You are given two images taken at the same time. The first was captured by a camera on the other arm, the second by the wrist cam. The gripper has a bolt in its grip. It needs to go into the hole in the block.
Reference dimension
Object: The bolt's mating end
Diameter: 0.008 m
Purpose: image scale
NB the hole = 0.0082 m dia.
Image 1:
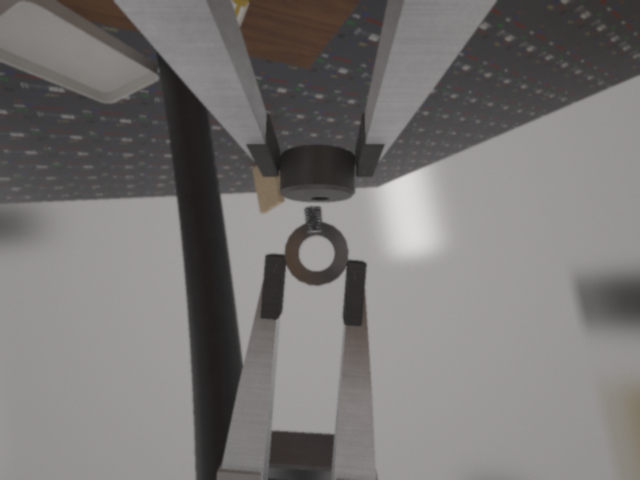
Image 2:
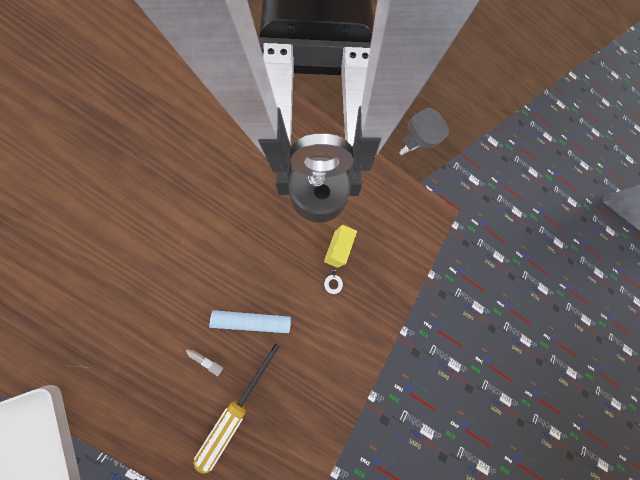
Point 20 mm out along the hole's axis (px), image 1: x=320, y=244

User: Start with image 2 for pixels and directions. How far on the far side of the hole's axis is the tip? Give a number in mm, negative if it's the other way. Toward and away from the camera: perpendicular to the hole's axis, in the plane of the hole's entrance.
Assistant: +4.2

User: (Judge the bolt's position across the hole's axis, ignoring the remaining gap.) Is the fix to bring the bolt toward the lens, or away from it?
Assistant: Toward the lens, 4.2 mm.
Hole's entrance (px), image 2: x=322, y=191
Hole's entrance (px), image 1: x=320, y=198
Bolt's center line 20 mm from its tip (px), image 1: x=316, y=254
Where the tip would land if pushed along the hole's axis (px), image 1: x=312, y=196

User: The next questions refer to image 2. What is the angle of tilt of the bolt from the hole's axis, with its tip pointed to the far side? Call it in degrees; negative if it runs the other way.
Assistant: -3.8

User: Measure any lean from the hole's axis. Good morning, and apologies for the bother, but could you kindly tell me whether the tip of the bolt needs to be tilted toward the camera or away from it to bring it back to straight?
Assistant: Away
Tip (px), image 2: x=316, y=179
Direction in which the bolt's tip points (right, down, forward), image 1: [-0.09, -0.99, 0.11]

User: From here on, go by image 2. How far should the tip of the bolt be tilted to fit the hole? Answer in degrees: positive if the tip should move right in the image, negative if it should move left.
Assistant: +4.8°
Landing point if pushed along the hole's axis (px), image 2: x=316, y=183
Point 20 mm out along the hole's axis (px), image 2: x=324, y=174

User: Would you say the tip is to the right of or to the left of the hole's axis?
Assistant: Left

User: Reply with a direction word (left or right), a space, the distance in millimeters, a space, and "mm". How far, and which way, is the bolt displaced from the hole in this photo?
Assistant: left 3.5 mm
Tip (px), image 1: x=312, y=207
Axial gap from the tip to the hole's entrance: 4.8 mm

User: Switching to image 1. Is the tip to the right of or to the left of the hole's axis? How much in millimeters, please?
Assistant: 3.2 mm left

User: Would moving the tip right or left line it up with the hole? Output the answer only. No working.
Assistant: Right

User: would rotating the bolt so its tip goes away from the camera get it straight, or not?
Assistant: no
